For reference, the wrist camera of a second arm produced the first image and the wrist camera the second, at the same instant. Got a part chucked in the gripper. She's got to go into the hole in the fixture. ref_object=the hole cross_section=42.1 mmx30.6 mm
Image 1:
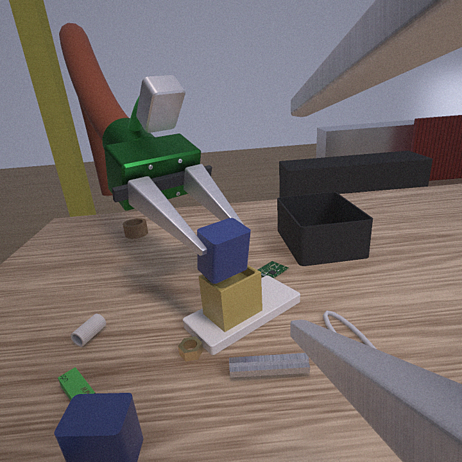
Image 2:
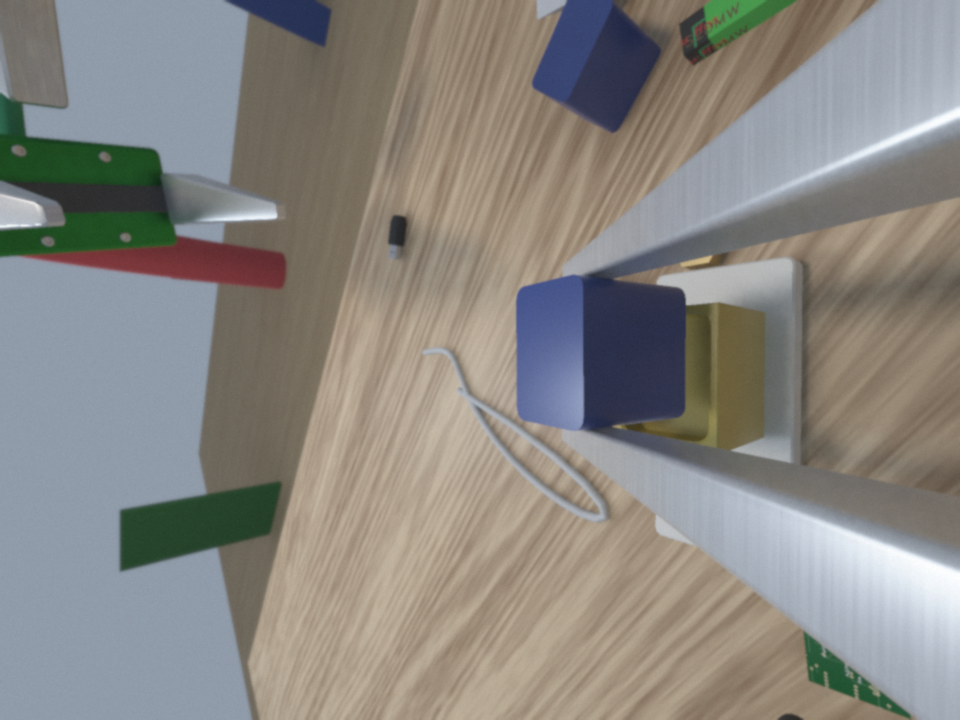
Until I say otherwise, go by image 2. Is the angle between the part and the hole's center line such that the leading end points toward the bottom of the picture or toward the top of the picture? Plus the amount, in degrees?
0°

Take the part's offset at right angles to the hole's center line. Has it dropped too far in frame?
No

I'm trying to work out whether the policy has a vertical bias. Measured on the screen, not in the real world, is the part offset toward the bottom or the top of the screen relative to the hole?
Top

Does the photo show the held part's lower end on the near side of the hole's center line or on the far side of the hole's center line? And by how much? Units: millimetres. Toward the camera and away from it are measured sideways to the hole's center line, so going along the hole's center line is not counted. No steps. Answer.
far side, 0.3 mm

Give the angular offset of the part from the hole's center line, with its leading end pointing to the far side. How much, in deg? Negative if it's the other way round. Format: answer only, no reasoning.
-10

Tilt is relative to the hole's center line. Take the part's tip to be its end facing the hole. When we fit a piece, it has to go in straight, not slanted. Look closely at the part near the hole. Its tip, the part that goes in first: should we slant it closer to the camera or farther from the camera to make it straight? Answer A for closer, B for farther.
B
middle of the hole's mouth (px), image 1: (229, 273)
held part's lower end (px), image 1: (222, 268)
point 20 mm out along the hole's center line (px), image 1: (228, 255)
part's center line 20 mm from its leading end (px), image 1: (223, 250)
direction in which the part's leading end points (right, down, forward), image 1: [-0.05, 0.85, 0.52]
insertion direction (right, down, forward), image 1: [0.07, 0.91, 0.40]
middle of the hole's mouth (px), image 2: (661, 377)
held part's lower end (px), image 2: (645, 353)
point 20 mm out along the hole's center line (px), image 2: (631, 378)
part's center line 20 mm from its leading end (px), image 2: (602, 353)
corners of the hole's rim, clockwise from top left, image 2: (622, 319), (708, 312), (707, 444), (621, 431)
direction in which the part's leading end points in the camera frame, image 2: [0.86, -0.02, 0.51]
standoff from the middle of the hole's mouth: 10.1 mm
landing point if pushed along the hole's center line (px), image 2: (660, 353)
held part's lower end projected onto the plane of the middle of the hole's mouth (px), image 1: (223, 277)
